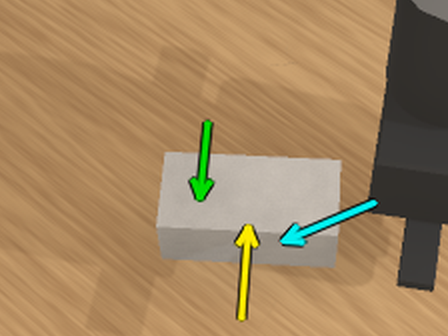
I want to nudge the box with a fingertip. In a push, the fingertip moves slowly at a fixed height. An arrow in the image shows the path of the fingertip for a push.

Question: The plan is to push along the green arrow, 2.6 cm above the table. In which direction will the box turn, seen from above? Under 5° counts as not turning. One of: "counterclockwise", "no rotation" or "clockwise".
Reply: counterclockwise
